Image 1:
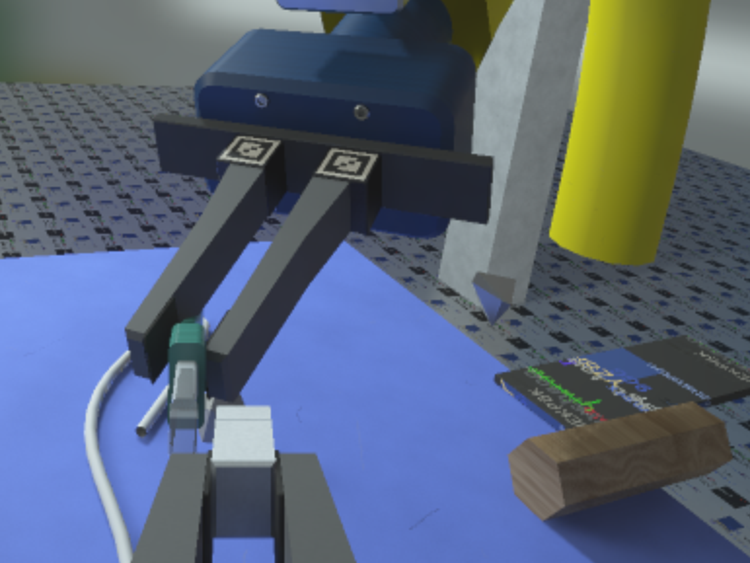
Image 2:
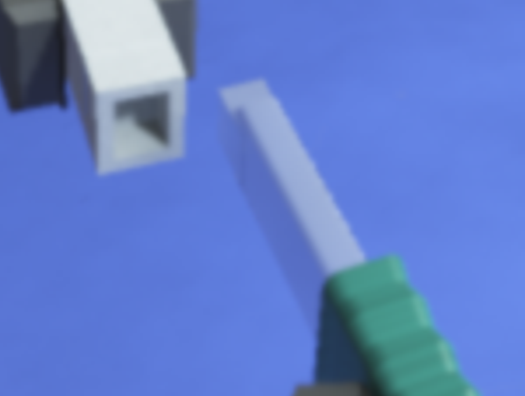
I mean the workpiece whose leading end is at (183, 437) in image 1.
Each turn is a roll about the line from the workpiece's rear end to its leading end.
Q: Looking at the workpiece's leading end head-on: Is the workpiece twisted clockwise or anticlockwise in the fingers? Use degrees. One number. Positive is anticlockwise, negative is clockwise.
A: 8
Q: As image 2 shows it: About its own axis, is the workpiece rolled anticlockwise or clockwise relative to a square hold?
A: Clockwise
